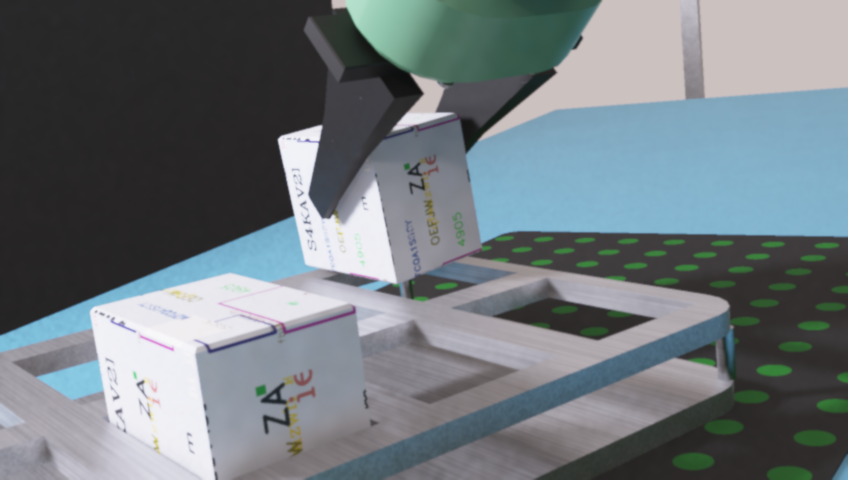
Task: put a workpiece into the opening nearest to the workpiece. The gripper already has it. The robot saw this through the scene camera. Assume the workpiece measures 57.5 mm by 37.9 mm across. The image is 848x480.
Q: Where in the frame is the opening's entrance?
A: [416, 275]
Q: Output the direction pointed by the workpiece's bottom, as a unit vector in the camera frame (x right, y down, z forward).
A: [0.18, 0.95, 0.25]
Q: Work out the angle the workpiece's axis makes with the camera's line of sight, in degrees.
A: 75°
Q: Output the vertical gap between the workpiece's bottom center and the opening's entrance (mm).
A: 4 mm
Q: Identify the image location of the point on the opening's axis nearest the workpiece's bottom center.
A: [414, 263]
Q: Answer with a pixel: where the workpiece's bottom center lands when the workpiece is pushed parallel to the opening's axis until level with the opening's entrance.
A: [393, 270]
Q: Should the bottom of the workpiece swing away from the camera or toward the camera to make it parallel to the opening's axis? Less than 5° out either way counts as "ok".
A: ok
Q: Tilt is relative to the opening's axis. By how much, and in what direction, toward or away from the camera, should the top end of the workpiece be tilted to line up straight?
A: 3° away from the camera
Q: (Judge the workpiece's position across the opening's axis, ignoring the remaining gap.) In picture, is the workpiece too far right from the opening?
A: No
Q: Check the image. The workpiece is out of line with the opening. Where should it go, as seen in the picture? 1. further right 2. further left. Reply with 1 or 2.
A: 1
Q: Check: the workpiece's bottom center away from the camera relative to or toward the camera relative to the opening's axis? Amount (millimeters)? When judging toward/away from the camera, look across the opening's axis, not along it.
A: away, 13 mm
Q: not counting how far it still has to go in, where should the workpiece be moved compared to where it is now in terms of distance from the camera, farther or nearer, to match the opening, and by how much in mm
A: nearer, 13 mm
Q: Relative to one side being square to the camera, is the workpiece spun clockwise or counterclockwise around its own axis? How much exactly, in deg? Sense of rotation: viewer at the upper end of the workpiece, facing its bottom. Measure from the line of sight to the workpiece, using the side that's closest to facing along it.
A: counterclockwise, 33°
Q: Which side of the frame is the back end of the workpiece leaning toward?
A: Left
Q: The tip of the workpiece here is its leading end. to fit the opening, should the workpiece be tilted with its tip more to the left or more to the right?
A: left
